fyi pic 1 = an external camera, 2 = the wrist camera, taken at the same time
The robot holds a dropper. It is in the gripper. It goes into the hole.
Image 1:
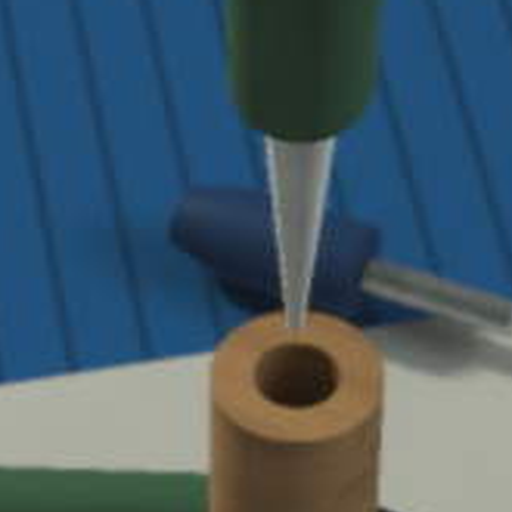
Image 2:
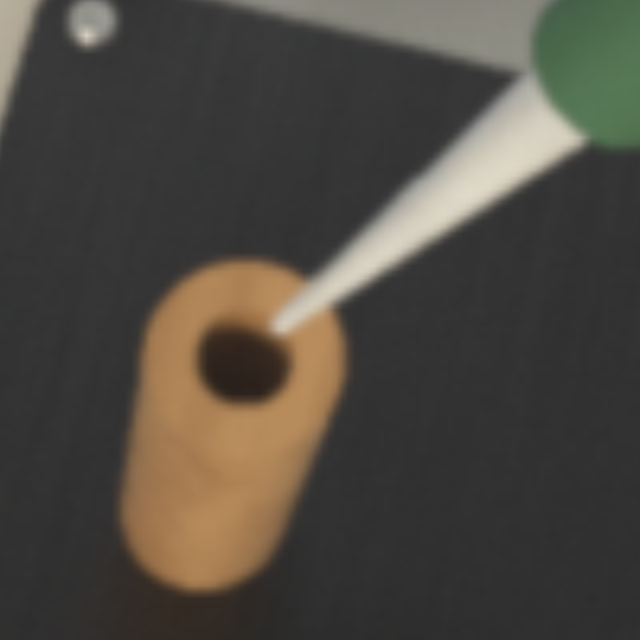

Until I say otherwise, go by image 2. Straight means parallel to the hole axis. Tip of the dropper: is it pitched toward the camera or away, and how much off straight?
Toward, 9°

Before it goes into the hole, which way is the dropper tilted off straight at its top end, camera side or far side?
Far side

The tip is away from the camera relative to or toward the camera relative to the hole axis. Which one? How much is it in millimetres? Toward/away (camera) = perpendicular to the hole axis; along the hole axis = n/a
away, 0.6 mm
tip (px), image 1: (295, 327)
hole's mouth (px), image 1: (296, 375)
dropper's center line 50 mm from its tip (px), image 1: (302, 49)
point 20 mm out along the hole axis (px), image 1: (301, 206)
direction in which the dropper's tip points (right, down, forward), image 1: [0.10, 0.34, 0.93]
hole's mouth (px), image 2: (244, 358)
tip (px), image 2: (279, 326)
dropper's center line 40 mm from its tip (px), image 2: (558, 105)
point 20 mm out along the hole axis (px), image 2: (267, 276)
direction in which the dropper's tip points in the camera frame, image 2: [-0.51, 0.48, 0.72]
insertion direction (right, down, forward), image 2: [-0.19, 0.46, 0.87]
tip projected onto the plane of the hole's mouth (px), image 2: (270, 356)
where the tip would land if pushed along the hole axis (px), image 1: (293, 391)
